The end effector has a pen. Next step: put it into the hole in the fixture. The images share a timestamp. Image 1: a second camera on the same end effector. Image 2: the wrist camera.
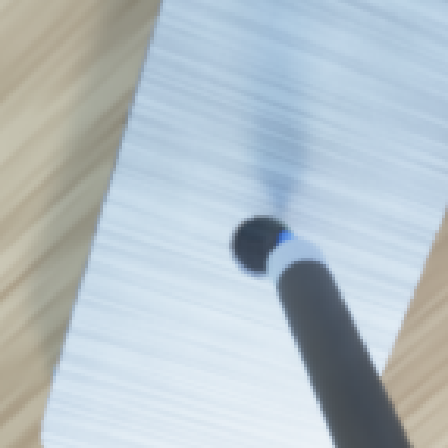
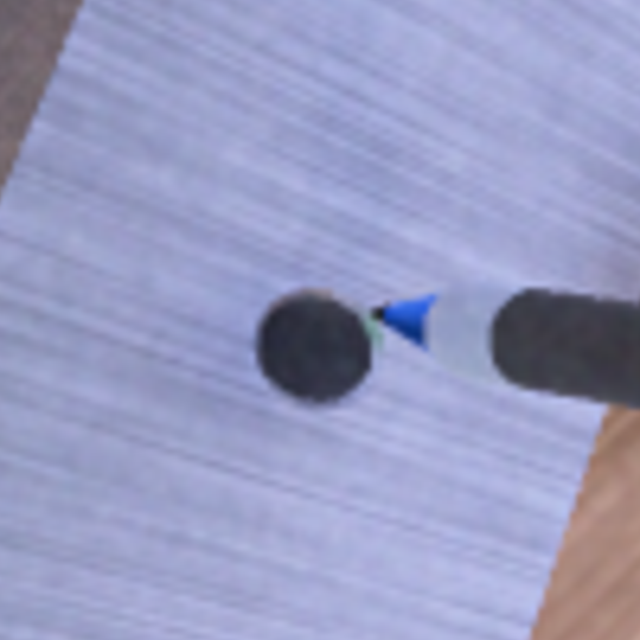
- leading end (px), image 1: (282, 231)
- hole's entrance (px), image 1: (262, 246)
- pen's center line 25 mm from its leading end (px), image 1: (307, 291)
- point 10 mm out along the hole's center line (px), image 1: (265, 263)
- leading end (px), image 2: (374, 313)
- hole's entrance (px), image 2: (321, 348)
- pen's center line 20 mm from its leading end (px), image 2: (513, 335)
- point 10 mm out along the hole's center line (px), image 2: (378, 347)
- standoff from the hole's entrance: 3.0 mm
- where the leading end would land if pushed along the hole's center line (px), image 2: (358, 314)
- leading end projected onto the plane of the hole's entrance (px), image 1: (281, 226)

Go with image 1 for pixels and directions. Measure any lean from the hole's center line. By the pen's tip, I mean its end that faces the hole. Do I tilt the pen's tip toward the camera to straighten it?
No.

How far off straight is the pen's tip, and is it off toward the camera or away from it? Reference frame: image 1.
8°, toward the camera

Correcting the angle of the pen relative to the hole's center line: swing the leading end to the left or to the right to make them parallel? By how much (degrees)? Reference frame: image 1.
right, 4°

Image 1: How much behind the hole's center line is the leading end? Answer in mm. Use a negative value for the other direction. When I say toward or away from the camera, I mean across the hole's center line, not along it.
-3.0

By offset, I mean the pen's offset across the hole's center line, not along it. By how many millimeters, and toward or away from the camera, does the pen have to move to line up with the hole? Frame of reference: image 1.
3.0 mm away from the camera.

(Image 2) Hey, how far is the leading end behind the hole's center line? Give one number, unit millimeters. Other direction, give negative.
3.8
